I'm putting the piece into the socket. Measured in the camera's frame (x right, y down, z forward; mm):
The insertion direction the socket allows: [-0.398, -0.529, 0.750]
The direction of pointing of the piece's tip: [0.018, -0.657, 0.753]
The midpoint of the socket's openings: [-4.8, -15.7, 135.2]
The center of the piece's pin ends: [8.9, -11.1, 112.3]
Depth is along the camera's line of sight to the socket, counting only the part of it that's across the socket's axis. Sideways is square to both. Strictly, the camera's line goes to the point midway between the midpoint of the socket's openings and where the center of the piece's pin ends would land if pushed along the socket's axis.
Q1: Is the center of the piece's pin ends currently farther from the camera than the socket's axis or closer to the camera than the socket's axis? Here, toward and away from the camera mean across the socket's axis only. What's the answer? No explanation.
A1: closer

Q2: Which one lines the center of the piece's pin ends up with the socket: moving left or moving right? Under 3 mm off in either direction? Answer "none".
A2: left

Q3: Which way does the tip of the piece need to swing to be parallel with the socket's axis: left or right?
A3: left
